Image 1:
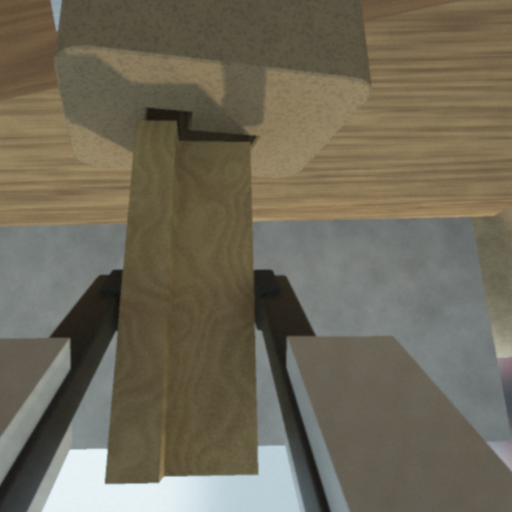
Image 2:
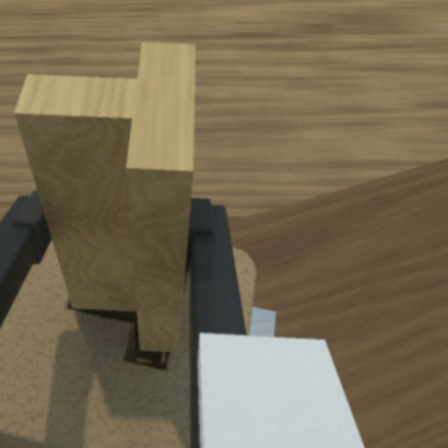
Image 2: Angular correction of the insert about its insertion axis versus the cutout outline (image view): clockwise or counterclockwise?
clockwise
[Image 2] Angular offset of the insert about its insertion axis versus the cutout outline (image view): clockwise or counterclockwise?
counterclockwise
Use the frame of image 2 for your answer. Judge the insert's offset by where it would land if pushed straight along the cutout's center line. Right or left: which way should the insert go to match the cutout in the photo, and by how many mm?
Left, 1.3 mm
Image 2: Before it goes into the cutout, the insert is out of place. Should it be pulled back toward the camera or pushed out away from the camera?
Pulled back
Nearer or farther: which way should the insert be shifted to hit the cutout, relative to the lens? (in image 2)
Nearer
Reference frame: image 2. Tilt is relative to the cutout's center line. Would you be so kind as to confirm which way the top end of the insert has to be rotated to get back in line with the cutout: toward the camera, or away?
Away
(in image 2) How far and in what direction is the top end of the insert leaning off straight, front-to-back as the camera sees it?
5° toward the camera
